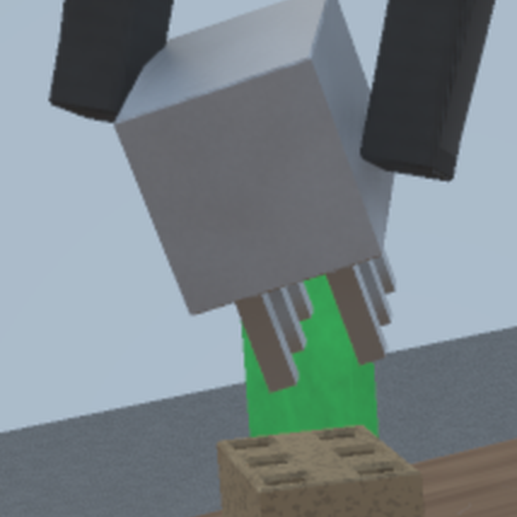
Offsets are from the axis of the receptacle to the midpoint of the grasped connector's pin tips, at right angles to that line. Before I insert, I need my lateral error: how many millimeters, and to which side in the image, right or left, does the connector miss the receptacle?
3.9 mm, right

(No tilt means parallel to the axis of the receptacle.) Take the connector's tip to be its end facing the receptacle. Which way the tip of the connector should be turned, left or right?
It should be turned to the left.

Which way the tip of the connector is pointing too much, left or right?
It points too much to the right.

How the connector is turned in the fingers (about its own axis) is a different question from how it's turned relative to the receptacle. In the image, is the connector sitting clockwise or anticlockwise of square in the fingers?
anticlockwise

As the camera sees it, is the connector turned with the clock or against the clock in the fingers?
against

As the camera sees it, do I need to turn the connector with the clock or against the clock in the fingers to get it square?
with

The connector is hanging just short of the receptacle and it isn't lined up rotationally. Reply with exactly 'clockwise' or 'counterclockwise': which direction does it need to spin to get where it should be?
counterclockwise

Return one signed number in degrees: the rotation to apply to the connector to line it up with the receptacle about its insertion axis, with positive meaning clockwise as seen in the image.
-18.3

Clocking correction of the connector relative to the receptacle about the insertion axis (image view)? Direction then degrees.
CCW 18.3 deg

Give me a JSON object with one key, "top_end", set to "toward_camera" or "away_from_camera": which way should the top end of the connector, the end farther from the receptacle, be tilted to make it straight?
{"top_end": "away_from_camera"}

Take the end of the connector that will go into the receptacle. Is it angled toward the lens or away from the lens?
Away from the lens

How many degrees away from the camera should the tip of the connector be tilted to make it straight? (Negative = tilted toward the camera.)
-9.8°
